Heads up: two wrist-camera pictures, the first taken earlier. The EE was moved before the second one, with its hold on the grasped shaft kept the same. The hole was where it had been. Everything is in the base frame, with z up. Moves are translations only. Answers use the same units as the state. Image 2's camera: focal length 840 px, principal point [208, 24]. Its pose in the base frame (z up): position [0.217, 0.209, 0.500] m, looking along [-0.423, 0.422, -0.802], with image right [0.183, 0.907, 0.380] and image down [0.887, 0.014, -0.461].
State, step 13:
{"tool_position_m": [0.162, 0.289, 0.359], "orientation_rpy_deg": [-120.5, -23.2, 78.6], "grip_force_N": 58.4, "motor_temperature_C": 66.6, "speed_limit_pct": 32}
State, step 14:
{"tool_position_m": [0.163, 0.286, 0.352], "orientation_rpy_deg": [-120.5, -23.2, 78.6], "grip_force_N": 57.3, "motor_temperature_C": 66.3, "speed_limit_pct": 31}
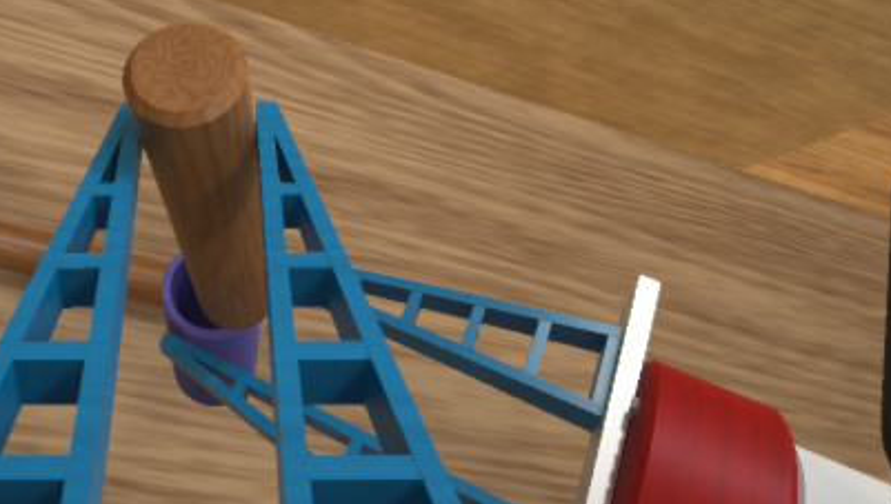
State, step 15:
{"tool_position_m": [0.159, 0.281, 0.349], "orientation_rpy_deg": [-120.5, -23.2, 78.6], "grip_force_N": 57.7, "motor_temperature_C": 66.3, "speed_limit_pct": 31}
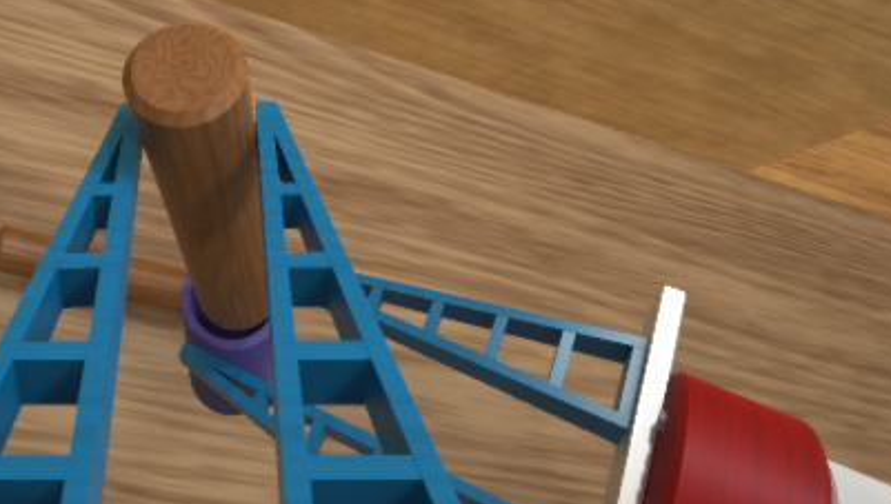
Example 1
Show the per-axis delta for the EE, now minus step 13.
[-0.003, -0.008, -0.010]
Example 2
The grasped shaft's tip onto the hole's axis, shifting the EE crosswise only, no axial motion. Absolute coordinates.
[0.157, 0.280, 0.348]
